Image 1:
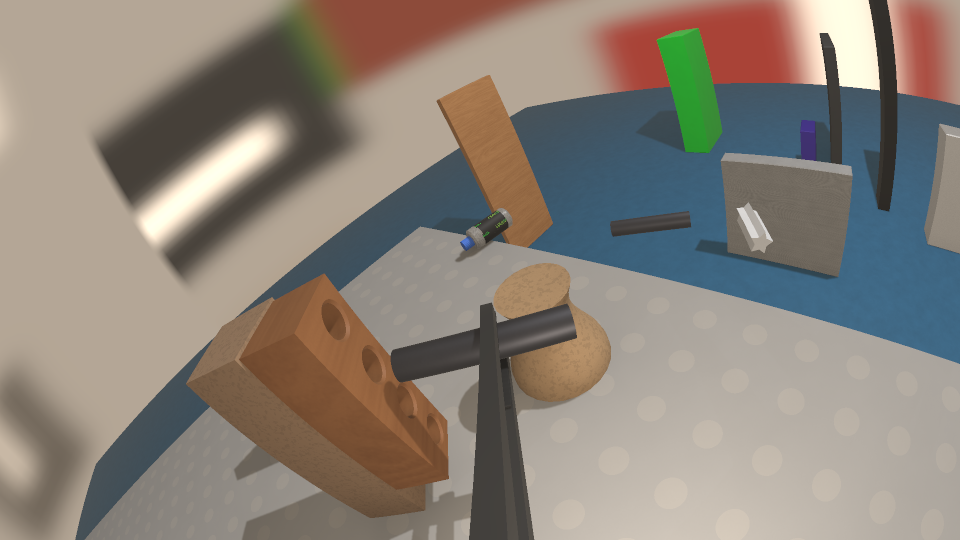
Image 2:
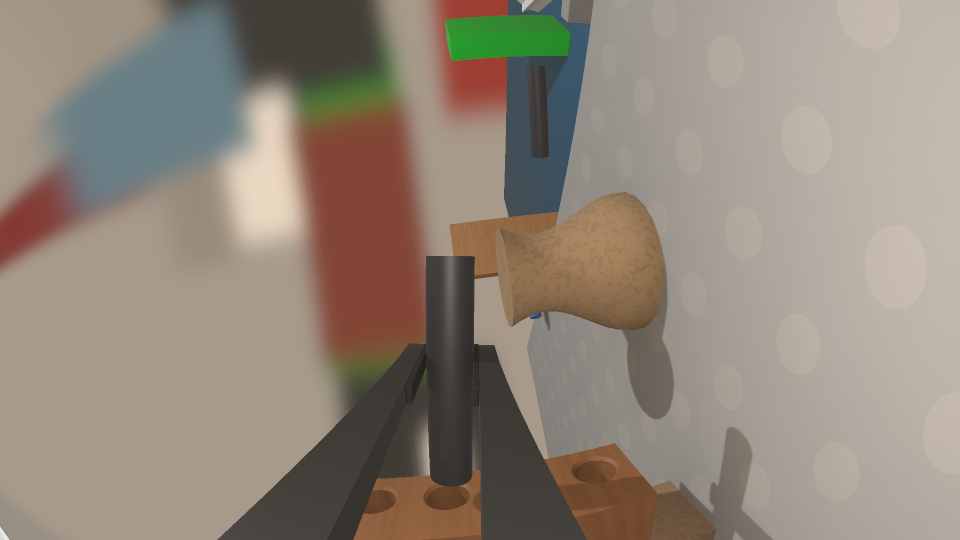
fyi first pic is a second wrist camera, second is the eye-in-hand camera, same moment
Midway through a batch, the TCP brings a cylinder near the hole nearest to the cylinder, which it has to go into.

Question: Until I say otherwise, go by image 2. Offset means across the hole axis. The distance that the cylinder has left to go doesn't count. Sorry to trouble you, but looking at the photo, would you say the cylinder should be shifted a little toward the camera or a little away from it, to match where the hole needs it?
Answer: away
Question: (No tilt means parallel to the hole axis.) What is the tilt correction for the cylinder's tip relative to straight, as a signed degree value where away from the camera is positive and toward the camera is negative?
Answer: -1.6°
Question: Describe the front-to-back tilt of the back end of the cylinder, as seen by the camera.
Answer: Leaning toward the camera
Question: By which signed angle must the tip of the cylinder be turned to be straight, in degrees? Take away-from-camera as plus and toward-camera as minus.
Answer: -1.6°
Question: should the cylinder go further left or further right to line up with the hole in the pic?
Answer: further left
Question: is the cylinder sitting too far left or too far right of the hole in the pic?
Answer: too far right
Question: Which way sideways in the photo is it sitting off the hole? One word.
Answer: right
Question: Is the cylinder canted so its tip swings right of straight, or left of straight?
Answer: Left
